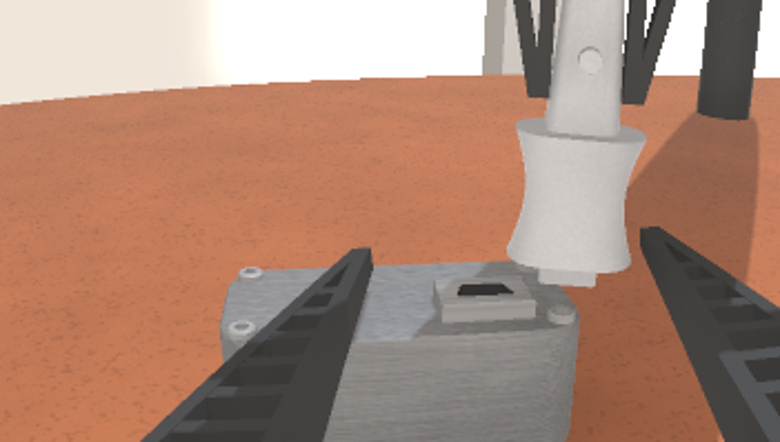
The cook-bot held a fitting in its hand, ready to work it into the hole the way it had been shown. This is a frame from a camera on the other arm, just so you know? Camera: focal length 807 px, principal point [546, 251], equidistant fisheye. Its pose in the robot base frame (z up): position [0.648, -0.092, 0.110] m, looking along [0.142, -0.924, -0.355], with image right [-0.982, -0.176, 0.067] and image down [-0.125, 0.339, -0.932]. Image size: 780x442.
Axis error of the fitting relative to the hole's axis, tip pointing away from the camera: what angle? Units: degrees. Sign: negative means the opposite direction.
1
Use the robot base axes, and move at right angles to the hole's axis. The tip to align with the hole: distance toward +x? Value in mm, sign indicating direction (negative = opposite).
18
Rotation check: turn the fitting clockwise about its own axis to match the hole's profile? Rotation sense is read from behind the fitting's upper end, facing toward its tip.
no
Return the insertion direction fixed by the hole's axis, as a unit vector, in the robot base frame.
[0.00, 0.00, -1.00]
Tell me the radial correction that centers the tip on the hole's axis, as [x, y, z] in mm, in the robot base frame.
[18.1, 3.3, 0.0]
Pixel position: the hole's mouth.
[483, 289]
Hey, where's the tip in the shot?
[566, 279]
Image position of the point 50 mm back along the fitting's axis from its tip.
[588, 57]
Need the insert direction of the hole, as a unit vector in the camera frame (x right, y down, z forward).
[-0.07, 0.93, 0.36]
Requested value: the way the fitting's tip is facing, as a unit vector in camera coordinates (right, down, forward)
[-0.08, 0.92, 0.38]
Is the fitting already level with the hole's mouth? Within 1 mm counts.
no
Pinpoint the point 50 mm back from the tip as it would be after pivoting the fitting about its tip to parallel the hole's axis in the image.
[584, 56]
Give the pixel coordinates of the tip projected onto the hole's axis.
[484, 274]
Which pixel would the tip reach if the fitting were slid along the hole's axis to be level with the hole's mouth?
[565, 294]
